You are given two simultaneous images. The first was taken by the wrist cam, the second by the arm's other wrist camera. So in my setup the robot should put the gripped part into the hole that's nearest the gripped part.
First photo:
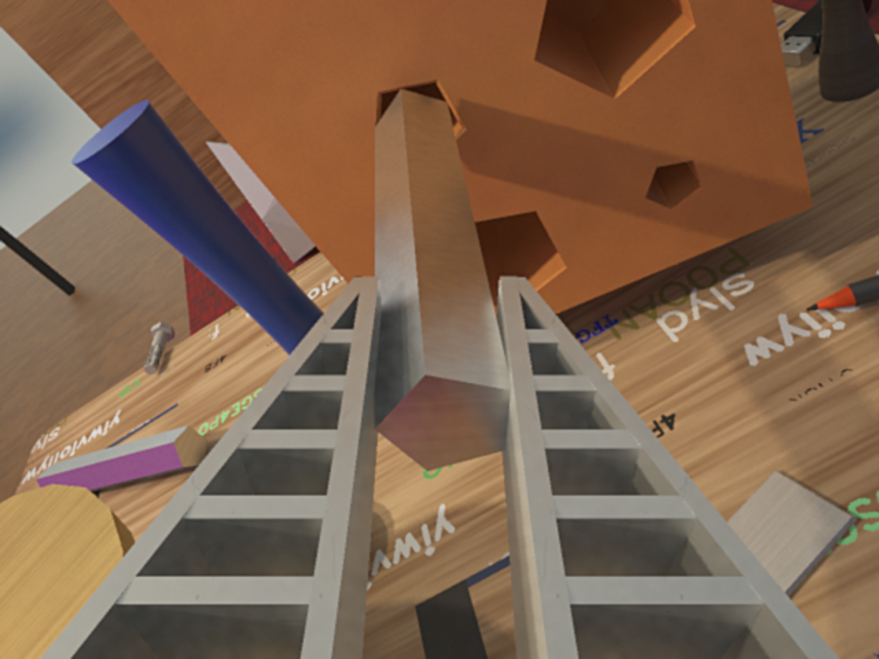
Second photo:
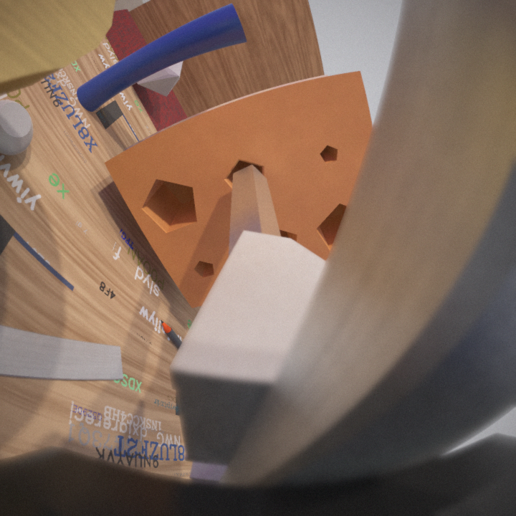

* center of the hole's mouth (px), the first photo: [416, 125]
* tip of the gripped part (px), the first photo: [414, 126]
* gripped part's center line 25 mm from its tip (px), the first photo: [419, 169]
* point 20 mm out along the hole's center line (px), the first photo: [416, 160]
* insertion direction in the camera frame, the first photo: [-0.03, -0.67, 0.74]
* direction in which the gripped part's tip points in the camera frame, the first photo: [-0.08, -0.64, 0.77]
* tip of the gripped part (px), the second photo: [248, 180]
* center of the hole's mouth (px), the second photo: [246, 178]
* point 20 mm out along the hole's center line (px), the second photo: [245, 189]
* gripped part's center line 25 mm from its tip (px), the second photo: [250, 198]
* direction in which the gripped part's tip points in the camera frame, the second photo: [-0.06, -0.63, 0.77]
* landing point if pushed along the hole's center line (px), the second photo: [249, 178]
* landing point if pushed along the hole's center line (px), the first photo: [414, 119]

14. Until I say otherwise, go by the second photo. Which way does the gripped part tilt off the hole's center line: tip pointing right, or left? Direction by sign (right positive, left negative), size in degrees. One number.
-2

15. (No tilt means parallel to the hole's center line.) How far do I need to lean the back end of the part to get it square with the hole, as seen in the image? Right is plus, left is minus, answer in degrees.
-2°

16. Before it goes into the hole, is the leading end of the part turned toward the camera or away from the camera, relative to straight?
toward

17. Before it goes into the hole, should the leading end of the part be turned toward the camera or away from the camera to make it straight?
away

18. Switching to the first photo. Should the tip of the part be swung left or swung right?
It should be swung right.

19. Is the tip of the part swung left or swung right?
It's swung left.

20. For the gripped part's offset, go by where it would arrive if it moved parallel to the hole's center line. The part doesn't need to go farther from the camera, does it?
Yes, it does.

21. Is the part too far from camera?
No
